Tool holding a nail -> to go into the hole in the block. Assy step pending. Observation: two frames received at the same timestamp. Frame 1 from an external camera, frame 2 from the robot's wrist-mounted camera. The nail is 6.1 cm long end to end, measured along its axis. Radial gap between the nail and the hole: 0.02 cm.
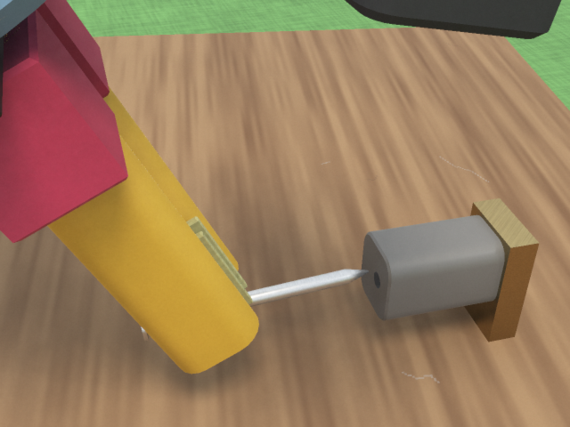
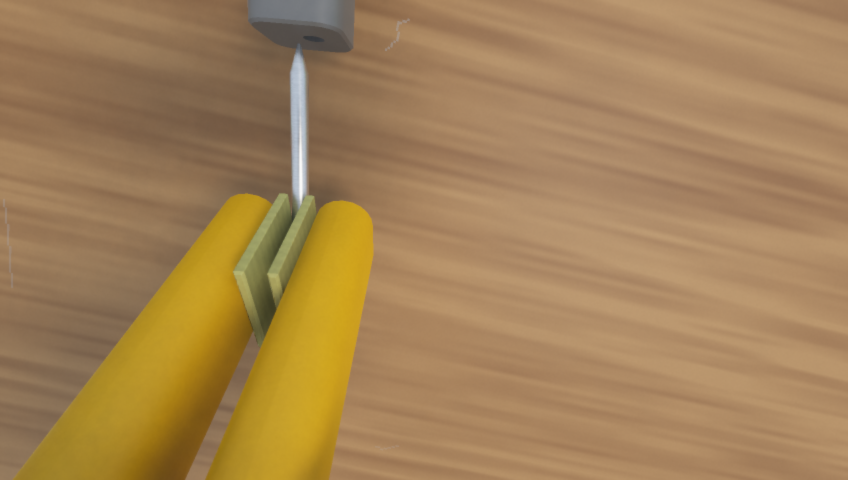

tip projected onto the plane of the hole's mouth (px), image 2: [299, 36]
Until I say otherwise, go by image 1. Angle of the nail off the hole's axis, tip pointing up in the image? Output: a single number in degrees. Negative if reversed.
4
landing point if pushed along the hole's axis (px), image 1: [373, 270]
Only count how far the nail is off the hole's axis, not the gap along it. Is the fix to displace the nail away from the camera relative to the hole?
No
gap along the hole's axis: 1.4 mm
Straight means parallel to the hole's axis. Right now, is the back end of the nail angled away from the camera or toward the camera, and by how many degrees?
Away from the camera, 4 degrees
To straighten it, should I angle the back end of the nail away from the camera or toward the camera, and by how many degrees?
Toward the camera, 4 degrees
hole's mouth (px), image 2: [313, 39]
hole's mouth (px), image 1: [376, 280]
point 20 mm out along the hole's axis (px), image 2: [312, 134]
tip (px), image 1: [368, 271]
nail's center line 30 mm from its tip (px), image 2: [300, 183]
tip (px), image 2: [299, 43]
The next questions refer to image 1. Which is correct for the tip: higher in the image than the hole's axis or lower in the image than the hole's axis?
higher
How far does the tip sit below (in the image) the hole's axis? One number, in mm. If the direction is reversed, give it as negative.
-2.7
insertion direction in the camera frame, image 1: [0.96, -0.14, 0.23]
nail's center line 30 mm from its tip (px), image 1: [259, 296]
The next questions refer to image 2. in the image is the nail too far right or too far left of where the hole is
too far left
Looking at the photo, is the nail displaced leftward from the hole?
Yes
